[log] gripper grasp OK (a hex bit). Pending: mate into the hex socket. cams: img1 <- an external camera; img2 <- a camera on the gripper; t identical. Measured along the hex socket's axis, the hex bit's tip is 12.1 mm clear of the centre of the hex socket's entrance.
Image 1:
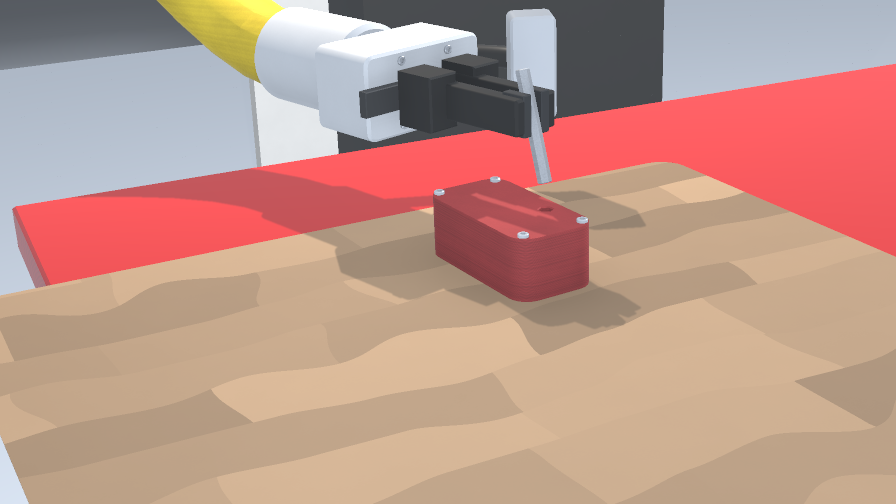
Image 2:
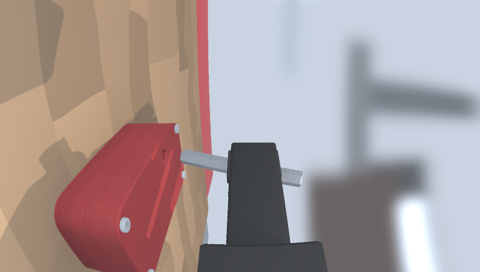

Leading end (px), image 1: (545, 182)
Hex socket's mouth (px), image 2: (164, 156)

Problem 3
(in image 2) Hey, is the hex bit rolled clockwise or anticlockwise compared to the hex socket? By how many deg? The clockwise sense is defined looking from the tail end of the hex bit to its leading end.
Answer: Can't tell exactly from this view: somewhere between 9 deg clockwise and 24 deg anticlockwise. A closer look or another angle would help.
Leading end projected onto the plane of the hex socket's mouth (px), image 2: (160, 155)
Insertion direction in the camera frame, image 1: [0.04, 0.93, 0.37]
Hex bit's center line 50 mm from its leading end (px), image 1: (525, 86)
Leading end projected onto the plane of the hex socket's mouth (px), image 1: (545, 205)

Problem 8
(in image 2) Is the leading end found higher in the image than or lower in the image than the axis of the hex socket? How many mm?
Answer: Higher, 0.1 mm

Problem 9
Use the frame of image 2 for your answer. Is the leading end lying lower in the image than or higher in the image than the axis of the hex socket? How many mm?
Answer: Higher, 0.1 mm

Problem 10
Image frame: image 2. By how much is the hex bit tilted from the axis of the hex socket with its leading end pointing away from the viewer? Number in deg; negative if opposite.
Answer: 14

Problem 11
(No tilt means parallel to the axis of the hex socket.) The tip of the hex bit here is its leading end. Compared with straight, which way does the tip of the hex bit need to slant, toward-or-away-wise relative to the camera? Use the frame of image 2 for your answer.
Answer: Toward the camera

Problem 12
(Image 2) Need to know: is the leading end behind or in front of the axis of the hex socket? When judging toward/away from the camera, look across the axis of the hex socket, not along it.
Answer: In front

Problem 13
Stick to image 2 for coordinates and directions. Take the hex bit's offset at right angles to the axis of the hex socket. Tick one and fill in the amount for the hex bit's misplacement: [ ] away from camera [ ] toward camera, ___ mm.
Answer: Toward camera, 6.0 mm
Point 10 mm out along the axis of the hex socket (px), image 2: (182, 156)
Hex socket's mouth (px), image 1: (545, 208)
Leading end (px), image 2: (183, 156)

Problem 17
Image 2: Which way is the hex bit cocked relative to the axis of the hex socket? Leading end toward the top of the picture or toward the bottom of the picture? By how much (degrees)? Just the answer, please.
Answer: Up, 10 deg

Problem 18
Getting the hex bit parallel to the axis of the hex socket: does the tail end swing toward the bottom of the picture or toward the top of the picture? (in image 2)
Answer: Up
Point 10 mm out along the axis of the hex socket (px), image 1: (545, 190)

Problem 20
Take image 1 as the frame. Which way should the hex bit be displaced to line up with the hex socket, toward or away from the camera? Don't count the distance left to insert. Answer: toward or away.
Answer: toward

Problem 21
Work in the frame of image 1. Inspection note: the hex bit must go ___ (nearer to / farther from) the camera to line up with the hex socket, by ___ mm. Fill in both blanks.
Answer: Nearer to, 6.0 mm
